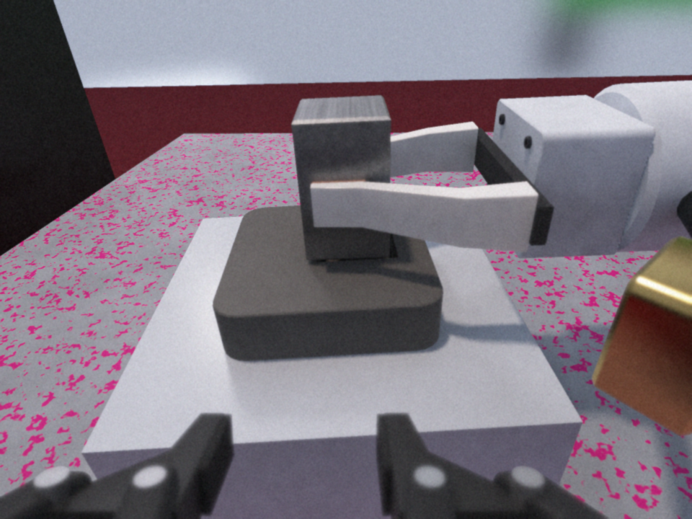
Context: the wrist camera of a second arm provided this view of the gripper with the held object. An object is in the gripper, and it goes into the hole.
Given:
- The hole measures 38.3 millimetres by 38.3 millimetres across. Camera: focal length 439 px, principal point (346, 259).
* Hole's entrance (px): (355, 239)
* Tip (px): (347, 239)
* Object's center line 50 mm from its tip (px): (342, 139)
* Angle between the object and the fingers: 90°
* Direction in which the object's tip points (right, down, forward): [0.05, 0.84, 0.54]
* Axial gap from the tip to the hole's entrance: 1.6 mm
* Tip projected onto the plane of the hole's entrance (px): (348, 242)
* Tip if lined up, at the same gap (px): (354, 236)
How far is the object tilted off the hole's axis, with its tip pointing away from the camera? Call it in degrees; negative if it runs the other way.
0
